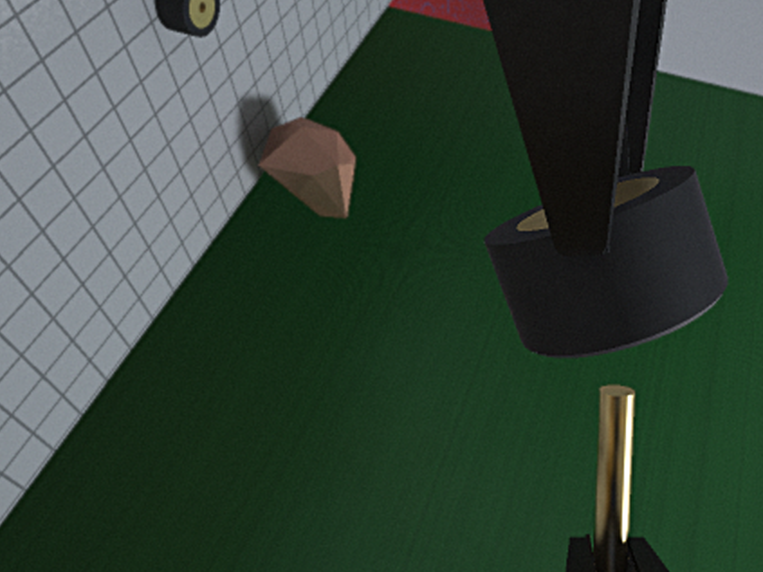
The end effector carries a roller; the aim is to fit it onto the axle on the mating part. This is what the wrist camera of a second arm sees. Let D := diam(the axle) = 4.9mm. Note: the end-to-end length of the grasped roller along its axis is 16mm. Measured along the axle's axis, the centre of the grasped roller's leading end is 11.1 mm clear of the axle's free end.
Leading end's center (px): (622, 310)
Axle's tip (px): (617, 390)
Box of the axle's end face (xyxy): [599, 385, 634, 396]
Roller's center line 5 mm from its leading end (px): (611, 278)
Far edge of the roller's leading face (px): (619, 280)
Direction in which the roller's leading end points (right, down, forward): [0.34, 0.92, 0.18]
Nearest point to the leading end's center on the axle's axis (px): (620, 312)
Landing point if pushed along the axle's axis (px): (619, 387)
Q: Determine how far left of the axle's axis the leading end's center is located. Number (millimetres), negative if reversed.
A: 0
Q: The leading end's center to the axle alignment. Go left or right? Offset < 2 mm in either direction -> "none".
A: none
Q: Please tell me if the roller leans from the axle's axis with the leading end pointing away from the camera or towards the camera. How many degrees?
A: Away, 9°
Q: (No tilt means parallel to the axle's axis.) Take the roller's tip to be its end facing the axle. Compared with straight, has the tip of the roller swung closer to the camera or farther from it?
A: farther
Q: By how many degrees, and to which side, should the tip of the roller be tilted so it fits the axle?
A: 20° to the left
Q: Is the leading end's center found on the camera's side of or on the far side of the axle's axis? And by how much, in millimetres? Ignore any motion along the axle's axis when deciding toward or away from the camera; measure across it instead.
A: Far side, 2 mm
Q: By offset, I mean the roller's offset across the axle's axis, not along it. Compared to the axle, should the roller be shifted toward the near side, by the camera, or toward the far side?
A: Toward the near side, 2 mm.
